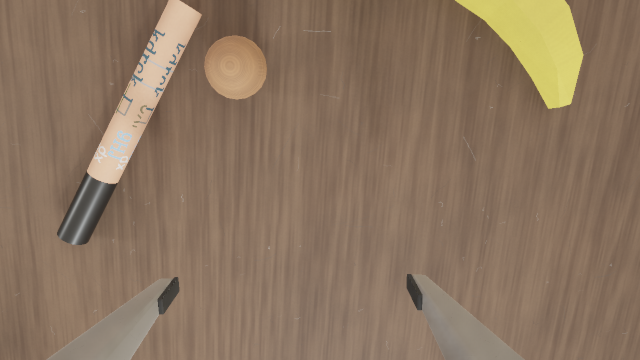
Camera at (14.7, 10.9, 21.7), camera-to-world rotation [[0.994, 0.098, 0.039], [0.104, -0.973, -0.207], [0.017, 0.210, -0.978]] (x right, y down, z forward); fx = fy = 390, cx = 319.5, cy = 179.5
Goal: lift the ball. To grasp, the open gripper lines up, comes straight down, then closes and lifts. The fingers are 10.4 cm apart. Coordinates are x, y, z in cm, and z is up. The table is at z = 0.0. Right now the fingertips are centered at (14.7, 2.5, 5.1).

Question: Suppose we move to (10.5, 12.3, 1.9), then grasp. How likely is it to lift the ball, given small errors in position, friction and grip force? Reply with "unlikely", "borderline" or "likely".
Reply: borderline

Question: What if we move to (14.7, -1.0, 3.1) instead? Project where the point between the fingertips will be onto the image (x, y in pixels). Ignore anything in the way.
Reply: (289, 324)

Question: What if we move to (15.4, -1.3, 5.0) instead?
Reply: (301, 355)

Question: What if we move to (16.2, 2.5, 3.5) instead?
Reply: (324, 269)

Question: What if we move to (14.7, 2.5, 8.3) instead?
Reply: (289, 321)
